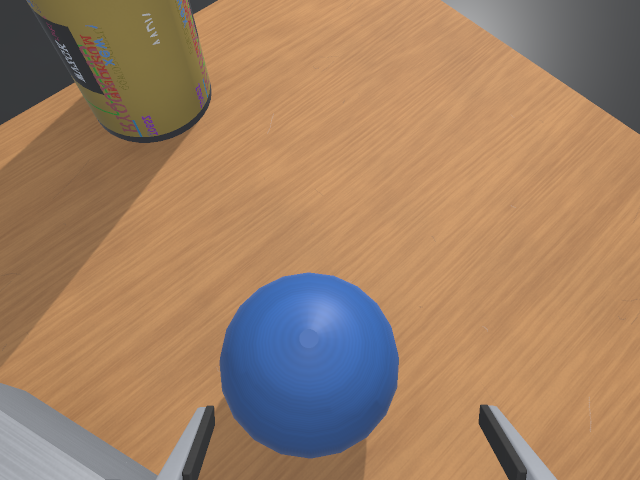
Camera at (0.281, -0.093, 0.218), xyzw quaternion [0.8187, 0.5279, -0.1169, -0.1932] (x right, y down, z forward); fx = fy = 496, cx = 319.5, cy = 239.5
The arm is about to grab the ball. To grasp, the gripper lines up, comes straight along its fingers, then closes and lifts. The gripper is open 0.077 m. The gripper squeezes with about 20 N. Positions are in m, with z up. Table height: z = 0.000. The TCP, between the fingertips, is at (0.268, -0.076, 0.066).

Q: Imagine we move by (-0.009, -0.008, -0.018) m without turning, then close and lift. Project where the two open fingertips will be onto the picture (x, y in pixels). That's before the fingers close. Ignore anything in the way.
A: (193, 405) and (427, 404)

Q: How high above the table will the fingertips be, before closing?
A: 0.047 m

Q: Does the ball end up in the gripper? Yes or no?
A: No
